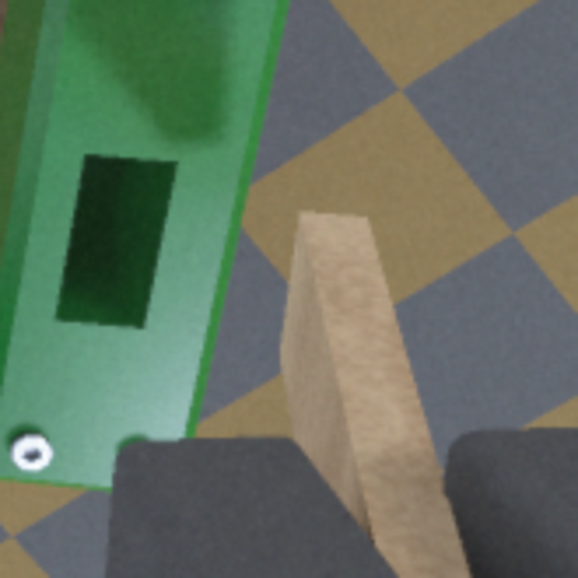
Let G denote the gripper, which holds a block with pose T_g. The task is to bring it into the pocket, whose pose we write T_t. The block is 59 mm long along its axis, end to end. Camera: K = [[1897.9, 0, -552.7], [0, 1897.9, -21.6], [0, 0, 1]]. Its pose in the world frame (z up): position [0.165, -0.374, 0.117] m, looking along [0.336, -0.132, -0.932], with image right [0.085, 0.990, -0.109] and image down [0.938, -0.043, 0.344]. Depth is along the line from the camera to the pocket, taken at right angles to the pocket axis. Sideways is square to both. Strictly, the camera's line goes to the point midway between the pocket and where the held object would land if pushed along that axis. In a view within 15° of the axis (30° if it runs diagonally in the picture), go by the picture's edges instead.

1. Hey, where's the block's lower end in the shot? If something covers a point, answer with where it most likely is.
[320, 282]
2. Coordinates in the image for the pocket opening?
[114, 242]
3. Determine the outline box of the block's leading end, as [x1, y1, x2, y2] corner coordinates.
[291, 216, 351, 346]
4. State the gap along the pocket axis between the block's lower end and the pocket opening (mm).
15.4 mm
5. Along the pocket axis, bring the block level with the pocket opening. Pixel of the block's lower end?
[269, 203]
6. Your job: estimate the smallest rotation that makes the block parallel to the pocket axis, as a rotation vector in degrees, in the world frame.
[-10, -3, 0]
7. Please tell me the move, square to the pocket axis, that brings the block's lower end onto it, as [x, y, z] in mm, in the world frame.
[3.9, -14.3, 0.0]
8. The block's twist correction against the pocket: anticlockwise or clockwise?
The twist correction is clockwise.
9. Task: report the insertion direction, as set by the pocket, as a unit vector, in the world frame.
[0.00, 0.00, -1.00]
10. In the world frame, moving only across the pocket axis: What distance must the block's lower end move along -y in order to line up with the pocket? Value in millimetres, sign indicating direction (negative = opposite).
14.3
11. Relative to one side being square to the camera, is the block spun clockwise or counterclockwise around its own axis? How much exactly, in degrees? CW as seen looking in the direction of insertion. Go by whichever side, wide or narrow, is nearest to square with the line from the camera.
clockwise, 17 degrees
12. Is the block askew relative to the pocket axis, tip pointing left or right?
right
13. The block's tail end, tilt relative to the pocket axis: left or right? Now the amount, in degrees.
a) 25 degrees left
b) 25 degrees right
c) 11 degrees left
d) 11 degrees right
c
